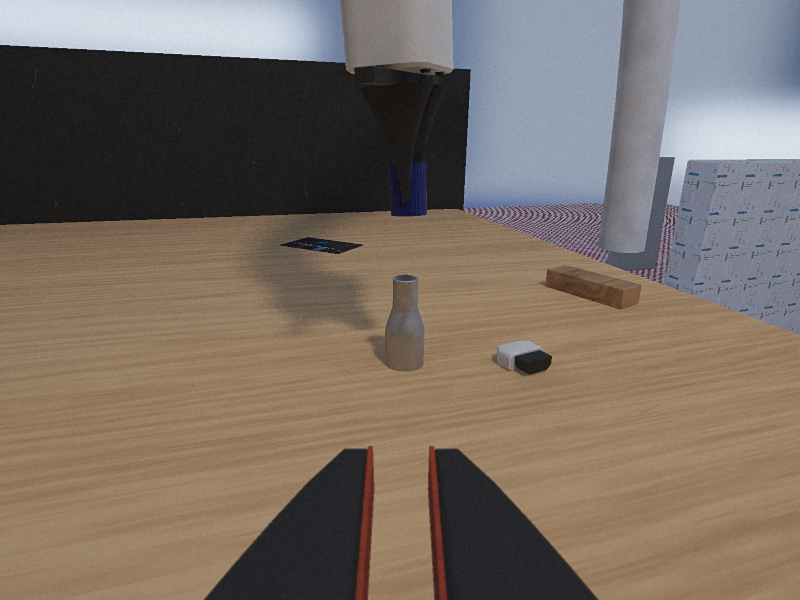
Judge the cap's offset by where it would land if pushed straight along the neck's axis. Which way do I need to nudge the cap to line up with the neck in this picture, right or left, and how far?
Left, 1.2 mm

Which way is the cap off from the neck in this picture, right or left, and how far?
Right, 1.2 mm

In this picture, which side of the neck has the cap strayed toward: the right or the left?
It has strayed toward the right.

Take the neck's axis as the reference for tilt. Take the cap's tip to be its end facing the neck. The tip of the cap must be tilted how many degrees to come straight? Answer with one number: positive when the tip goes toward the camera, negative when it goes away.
-4°
